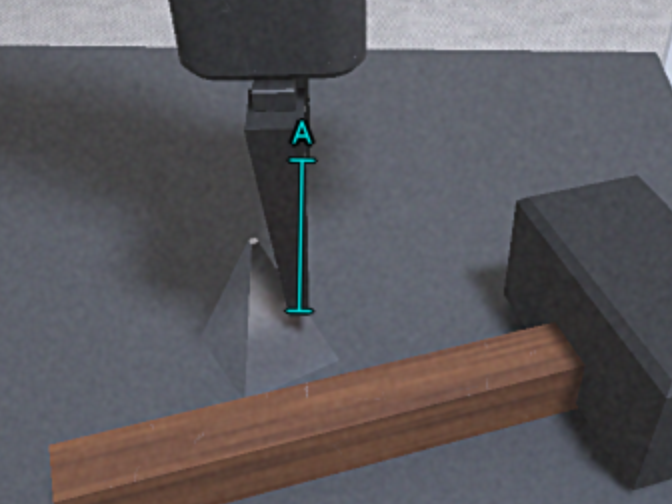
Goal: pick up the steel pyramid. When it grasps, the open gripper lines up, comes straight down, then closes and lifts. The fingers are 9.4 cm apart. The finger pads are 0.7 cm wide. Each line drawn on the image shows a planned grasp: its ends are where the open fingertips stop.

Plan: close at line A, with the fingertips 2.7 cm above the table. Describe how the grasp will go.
A finger catches its edge, and pushes it aside.
